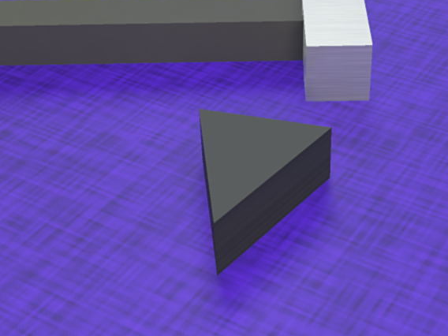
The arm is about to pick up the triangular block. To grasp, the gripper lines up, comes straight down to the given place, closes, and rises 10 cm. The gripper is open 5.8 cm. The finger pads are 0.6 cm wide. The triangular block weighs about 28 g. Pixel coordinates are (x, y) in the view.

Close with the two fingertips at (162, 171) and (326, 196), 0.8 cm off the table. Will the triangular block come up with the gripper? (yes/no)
yes
